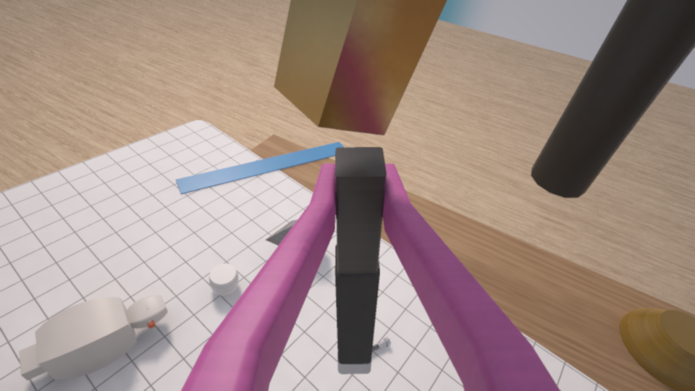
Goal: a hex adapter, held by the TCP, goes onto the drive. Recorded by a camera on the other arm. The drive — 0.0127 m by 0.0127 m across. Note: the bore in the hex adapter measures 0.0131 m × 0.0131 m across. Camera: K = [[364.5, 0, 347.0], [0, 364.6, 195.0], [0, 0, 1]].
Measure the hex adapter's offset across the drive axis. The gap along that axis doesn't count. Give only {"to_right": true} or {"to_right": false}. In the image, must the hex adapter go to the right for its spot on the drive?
{"to_right": true}
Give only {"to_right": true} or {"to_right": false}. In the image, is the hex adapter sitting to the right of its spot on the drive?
{"to_right": false}
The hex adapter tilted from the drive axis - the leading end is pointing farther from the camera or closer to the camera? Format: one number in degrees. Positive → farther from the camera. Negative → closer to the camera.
2
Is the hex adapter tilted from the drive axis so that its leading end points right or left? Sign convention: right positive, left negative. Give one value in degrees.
-18
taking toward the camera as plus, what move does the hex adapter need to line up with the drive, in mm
+2 mm
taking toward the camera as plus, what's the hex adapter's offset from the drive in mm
-2 mm
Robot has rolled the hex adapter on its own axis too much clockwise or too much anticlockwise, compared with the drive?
anticlockwise
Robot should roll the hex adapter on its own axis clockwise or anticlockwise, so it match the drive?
clockwise
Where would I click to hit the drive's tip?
[359, 161]
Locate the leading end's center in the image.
[338, 98]
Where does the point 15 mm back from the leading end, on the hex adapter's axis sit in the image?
[359, 34]
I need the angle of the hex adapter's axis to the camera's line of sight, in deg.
63
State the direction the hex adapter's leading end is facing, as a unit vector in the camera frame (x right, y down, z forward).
[-0.31, 0.69, 0.65]
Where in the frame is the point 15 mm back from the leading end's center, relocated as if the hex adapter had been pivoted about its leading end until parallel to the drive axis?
[337, 30]
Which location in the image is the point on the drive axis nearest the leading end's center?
[361, 103]
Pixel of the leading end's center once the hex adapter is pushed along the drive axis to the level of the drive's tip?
[339, 155]
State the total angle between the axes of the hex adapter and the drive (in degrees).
18
